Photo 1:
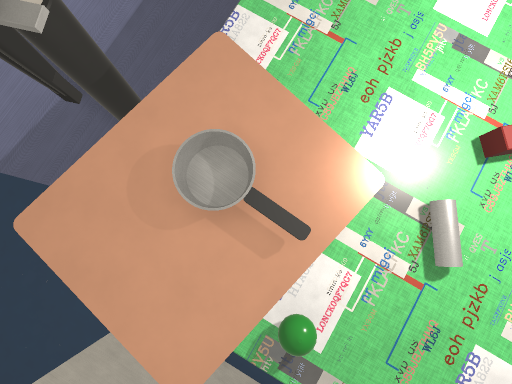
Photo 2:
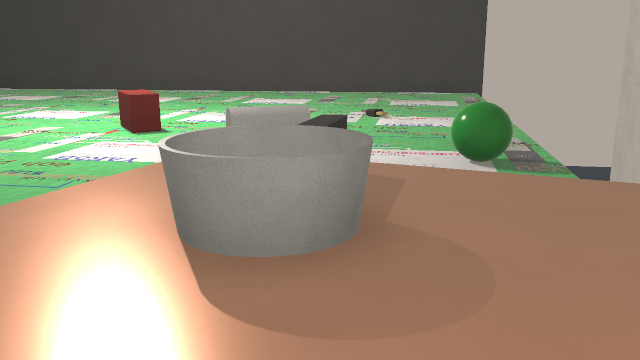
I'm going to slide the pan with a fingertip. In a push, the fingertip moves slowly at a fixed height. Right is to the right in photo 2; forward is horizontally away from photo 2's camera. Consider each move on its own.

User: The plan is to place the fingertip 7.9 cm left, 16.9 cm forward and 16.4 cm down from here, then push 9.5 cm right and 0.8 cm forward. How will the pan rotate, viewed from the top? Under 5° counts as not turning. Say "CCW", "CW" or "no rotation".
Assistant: CW

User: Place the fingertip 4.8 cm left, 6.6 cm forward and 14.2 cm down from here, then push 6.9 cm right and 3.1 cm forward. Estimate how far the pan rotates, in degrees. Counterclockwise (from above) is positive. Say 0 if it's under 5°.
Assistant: 37
